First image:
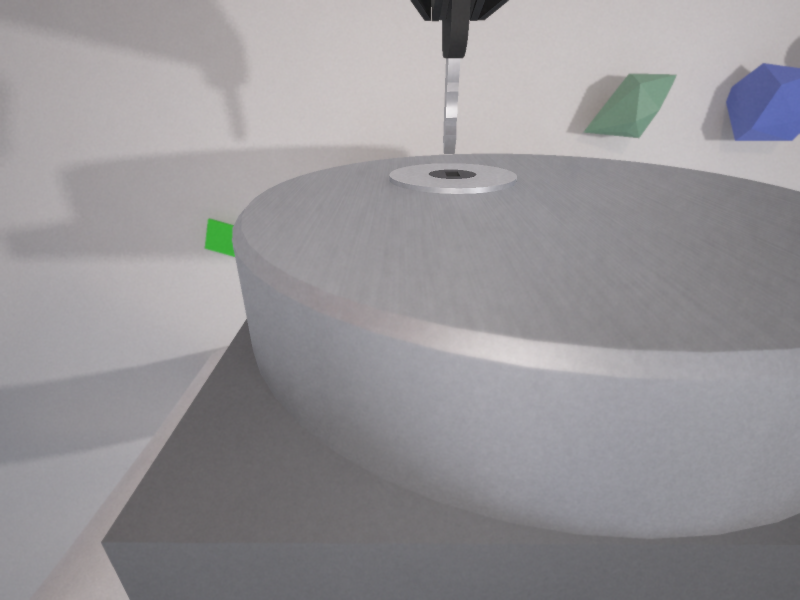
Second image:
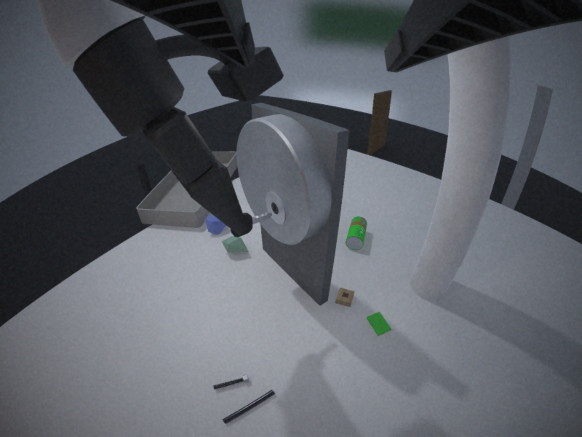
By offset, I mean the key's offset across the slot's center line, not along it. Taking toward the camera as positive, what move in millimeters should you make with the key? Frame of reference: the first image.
3.6 mm

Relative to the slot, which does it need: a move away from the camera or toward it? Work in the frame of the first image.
toward

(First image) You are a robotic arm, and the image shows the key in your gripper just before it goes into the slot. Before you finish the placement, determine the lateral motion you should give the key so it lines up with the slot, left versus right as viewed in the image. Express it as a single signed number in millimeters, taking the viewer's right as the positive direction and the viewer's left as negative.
+1.1 mm
